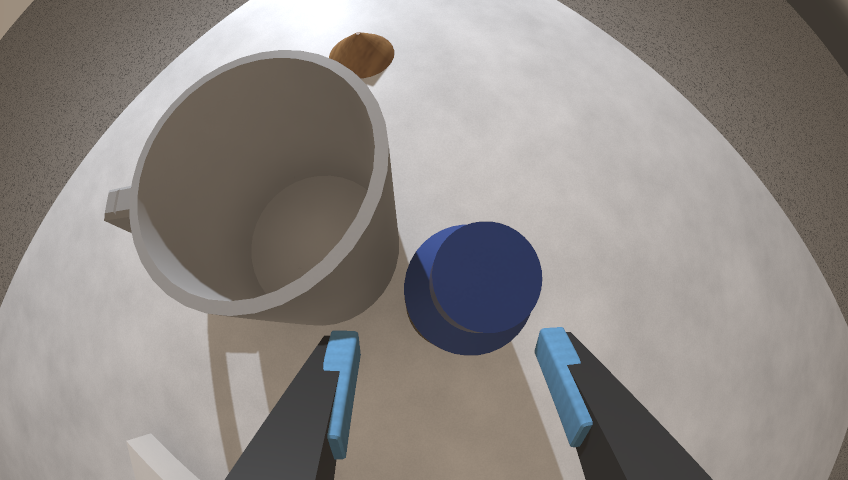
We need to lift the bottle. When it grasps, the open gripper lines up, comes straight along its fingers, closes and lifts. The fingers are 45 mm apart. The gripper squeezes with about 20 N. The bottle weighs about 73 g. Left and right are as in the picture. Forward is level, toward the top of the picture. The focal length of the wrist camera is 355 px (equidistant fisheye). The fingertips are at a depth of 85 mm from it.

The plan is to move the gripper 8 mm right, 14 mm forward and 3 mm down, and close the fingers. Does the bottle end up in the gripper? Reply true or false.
true
